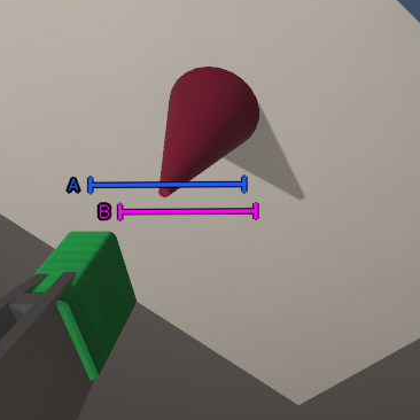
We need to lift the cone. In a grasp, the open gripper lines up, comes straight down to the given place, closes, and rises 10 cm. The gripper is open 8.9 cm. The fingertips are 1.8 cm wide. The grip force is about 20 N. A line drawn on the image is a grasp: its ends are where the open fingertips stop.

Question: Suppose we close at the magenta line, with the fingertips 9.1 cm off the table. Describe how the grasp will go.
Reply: The fingers miss it, and close on air.
